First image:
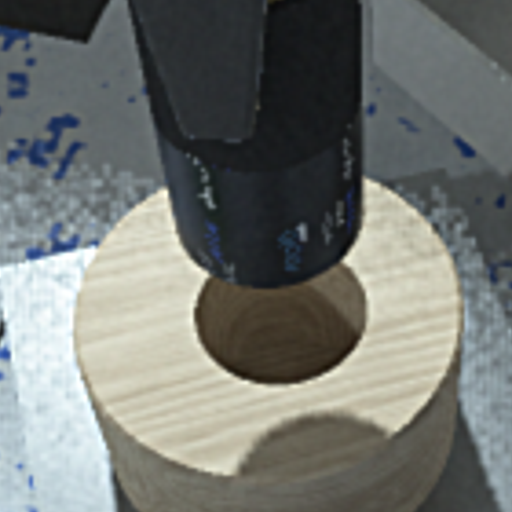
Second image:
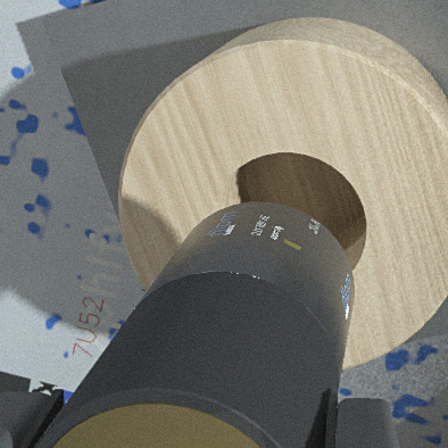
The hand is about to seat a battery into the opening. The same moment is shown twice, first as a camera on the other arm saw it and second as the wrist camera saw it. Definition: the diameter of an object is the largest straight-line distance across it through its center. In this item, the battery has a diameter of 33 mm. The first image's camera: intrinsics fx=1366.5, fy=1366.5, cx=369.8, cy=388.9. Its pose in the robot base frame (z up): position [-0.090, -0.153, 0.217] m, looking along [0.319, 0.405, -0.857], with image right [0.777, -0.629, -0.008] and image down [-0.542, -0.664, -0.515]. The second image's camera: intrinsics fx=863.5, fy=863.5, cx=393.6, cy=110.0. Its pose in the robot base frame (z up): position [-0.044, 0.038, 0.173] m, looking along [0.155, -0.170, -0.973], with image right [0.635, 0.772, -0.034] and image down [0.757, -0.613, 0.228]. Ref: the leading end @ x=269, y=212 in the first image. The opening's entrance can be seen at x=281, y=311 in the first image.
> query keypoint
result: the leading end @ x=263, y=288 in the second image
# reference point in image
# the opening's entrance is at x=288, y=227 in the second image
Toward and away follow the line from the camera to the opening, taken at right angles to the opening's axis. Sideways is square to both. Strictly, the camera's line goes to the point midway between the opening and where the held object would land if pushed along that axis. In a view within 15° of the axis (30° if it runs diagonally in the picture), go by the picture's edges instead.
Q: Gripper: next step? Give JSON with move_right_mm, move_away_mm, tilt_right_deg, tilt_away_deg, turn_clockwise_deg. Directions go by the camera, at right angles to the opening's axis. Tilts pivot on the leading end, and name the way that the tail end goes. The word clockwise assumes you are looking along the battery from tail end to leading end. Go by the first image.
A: {"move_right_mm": 0.0, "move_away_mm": -0.1, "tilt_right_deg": 0, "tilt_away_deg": 0, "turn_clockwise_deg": 0}
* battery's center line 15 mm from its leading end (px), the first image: x=263, y=154
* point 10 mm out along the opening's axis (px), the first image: x=277, y=280
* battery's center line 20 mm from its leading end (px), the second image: x=240, y=342
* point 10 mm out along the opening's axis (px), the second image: x=281, y=245
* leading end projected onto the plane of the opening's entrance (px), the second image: x=289, y=227
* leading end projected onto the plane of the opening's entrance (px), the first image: x=280, y=311
